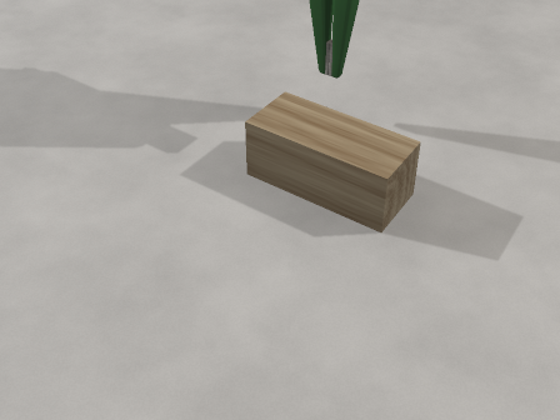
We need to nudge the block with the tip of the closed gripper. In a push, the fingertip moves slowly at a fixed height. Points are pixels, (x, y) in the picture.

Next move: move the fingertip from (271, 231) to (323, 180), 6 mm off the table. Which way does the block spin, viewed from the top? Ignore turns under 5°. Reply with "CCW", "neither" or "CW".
neither
